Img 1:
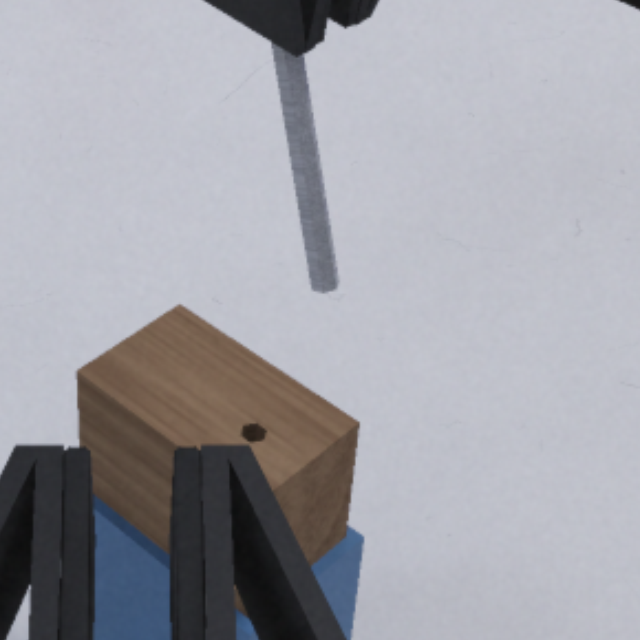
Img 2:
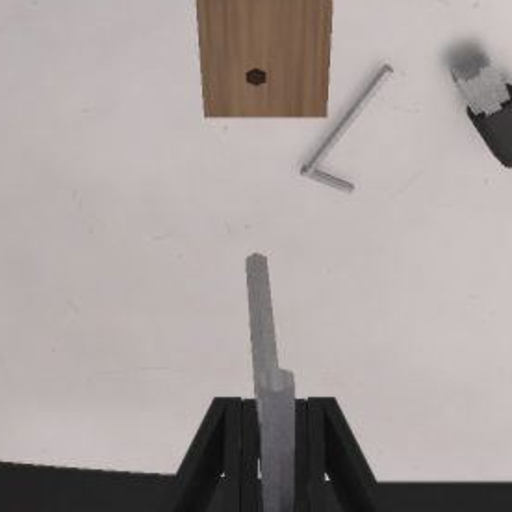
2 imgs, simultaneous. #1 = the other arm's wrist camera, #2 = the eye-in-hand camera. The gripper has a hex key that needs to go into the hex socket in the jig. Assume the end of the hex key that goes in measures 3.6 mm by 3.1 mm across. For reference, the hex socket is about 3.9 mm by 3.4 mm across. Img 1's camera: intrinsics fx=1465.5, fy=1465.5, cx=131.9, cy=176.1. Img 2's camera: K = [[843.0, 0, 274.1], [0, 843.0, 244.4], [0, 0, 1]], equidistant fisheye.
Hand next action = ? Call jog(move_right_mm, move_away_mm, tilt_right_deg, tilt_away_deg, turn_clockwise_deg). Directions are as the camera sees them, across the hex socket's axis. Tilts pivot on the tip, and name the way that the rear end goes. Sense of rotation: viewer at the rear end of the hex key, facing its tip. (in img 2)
jog(-0.6, -9.6, -3, 19, 0)
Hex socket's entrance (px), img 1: [253, 432]
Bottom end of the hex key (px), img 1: [325, 287]
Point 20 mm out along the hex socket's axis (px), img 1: [260, 322]
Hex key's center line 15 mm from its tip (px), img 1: [307, 171]
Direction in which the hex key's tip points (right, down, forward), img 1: [0.19, 0.93, 0.32]
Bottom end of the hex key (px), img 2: [256, 262]
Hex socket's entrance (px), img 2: [256, 77]
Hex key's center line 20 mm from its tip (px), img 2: [263, 343]
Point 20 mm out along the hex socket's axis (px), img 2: [254, 160]
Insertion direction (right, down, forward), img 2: [0.00, -0.76, 0.65]
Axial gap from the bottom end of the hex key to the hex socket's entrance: 31 mm
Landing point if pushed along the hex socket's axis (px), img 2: [258, 121]
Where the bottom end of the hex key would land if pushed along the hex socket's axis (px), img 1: [308, 469]

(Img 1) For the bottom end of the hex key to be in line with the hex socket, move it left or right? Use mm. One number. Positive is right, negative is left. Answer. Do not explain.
-8

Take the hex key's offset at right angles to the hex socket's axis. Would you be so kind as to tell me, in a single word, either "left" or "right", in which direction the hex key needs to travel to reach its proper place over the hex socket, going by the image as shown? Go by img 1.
left

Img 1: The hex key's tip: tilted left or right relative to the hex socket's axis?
Right

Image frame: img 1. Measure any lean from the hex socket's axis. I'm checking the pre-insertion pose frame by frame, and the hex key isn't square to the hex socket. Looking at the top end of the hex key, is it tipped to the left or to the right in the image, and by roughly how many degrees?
To the left, about 13°

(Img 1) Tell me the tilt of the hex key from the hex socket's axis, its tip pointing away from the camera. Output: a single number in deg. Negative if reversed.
-15
